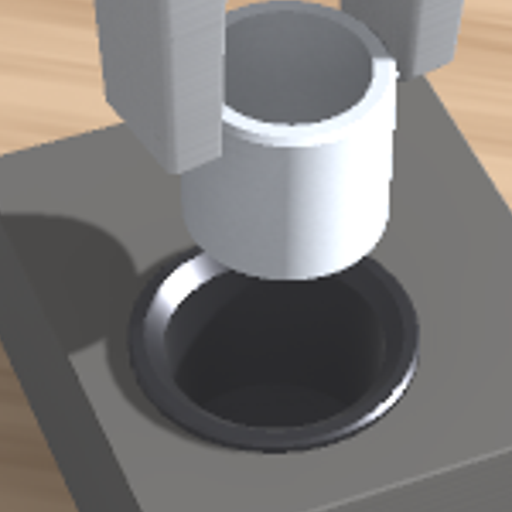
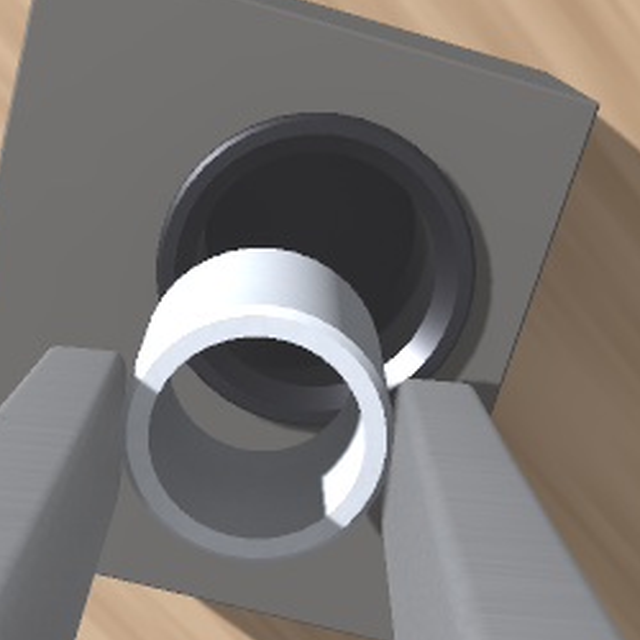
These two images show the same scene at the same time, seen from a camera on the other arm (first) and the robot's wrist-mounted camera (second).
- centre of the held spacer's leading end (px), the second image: (262, 364)
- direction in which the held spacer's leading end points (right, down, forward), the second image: [-0.01, -0.36, 0.93]
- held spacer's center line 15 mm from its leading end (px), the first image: (288, 89)
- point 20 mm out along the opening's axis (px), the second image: (325, 343)
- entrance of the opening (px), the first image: (274, 331)
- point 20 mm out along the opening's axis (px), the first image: (274, 186)

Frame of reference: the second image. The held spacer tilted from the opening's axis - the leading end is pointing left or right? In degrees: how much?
right, 1°
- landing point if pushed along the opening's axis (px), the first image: (284, 281)
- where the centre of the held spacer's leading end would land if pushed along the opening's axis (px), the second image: (262, 328)
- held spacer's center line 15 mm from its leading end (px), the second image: (257, 427)

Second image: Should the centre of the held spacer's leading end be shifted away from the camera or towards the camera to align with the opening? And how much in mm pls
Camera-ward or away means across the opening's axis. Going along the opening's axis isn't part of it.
towards, 4.4 mm

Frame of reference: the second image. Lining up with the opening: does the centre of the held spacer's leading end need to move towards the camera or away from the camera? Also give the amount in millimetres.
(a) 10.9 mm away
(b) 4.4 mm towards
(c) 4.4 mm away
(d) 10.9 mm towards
b
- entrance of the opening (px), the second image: (316, 277)

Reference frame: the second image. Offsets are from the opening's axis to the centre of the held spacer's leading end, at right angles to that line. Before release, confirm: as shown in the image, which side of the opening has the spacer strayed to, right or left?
Left

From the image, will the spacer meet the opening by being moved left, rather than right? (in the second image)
No
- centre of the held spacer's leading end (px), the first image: (285, 205)
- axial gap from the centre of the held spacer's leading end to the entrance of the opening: 10.7 mm
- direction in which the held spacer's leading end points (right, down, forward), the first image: [-0.06, 0.62, 0.78]

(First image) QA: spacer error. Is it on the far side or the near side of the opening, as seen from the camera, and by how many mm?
Far side, 6.7 mm

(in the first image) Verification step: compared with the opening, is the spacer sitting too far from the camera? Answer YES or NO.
YES

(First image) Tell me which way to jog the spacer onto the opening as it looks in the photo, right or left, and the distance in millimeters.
Left, 1.0 millimeters
